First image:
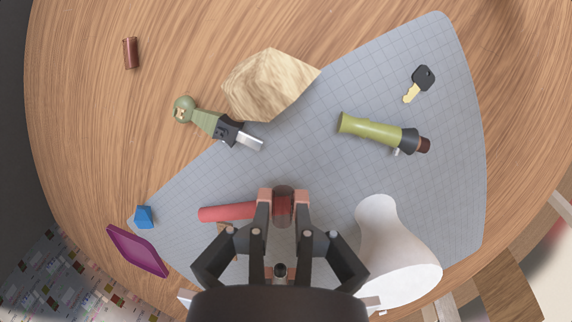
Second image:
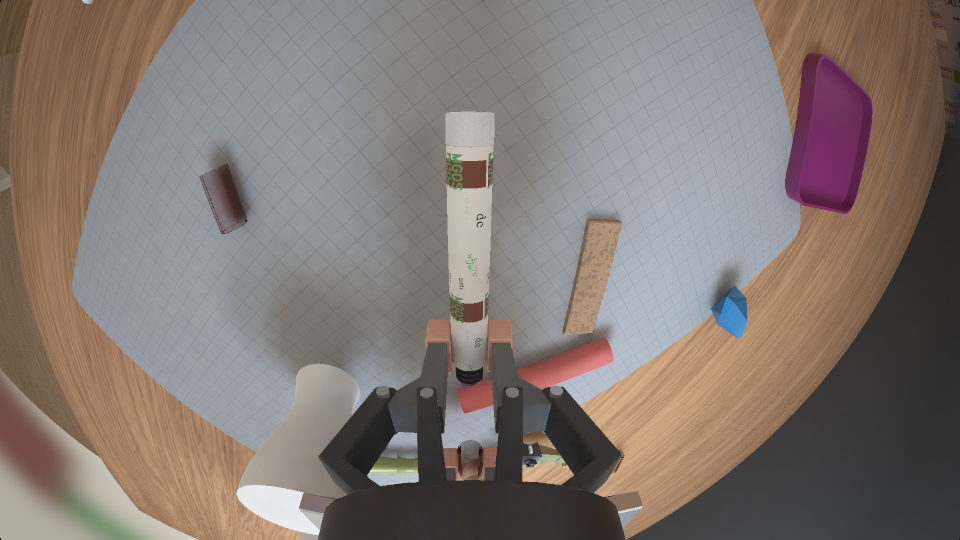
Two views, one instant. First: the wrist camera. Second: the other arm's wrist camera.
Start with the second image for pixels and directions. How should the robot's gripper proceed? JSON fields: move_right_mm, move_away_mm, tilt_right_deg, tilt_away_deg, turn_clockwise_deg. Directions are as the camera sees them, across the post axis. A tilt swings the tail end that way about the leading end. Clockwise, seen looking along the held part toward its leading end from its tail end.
{"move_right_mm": 0.0, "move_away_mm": 0.1, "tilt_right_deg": 0, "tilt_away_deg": 0, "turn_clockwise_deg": 0}
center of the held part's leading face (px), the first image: [282, 221]
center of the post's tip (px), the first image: [280, 266]
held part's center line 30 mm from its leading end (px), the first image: [283, 191]
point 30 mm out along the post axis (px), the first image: [281, 249]
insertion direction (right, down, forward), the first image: [-0.04, 0.88, 0.47]
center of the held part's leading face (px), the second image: [470, 450]
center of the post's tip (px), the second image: [469, 378]
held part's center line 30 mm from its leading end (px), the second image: [470, 471]
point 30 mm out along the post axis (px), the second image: [469, 415]
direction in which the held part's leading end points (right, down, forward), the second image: [0.02, -0.88, -0.48]
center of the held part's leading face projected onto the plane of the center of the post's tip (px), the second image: [469, 378]
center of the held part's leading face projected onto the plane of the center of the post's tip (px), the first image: [280, 266]
